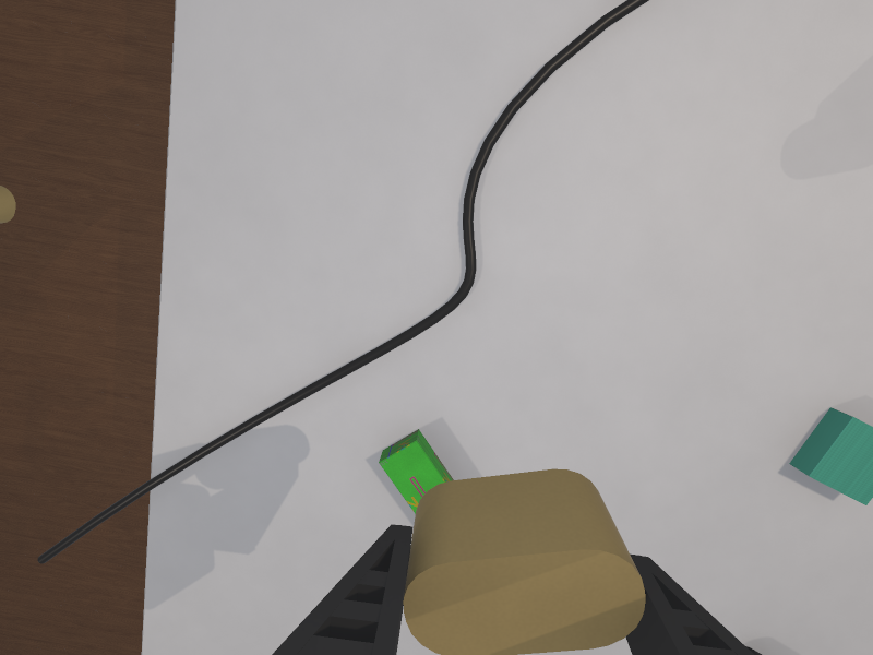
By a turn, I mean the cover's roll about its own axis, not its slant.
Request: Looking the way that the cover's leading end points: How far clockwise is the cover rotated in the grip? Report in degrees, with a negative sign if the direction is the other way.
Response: -16

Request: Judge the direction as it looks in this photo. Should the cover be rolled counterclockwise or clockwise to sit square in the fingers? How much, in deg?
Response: Clockwise, 16°
